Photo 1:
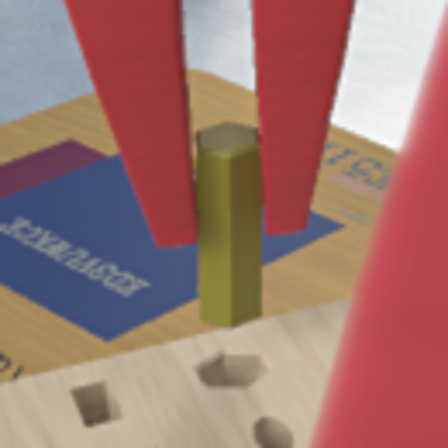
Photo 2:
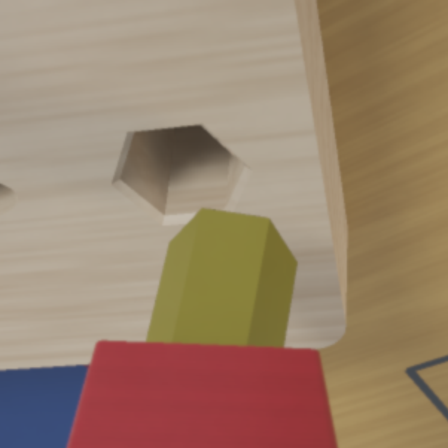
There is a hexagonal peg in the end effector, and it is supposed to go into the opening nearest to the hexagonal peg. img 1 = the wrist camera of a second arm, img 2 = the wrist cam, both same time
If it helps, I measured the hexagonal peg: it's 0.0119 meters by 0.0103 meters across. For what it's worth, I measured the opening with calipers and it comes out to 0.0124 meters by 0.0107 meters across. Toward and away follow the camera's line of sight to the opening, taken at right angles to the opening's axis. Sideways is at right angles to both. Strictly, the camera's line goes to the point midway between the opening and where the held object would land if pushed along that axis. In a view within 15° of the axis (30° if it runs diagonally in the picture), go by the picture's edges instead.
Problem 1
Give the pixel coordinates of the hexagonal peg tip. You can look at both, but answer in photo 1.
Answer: (230, 311)

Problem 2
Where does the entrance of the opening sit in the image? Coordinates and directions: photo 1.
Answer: (234, 368)

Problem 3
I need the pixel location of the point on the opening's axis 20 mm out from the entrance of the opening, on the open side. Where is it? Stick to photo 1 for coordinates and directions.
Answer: (229, 268)

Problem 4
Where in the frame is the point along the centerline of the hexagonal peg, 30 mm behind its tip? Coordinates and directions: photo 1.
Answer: (228, 167)

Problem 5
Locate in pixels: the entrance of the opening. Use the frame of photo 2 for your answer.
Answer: (180, 177)

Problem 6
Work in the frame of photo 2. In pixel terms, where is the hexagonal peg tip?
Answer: (234, 247)

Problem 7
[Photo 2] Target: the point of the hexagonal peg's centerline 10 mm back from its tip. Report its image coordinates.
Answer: (216, 337)

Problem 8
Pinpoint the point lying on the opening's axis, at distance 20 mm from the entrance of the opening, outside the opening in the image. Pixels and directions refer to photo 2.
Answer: (159, 350)

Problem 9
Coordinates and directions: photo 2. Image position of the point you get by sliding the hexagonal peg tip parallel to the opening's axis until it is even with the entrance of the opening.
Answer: (239, 182)

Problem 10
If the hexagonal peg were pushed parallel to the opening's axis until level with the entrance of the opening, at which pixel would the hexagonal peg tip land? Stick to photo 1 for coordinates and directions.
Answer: (232, 350)

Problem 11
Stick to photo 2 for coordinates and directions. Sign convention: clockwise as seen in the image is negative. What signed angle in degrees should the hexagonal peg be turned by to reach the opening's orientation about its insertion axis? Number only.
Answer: 14

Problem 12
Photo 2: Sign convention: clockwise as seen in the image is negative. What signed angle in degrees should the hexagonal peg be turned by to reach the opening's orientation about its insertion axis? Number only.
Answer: 14

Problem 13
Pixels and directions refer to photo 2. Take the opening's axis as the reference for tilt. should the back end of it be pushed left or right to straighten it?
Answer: right

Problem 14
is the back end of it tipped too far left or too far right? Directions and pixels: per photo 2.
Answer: left

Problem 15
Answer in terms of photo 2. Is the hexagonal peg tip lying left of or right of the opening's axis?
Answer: Right
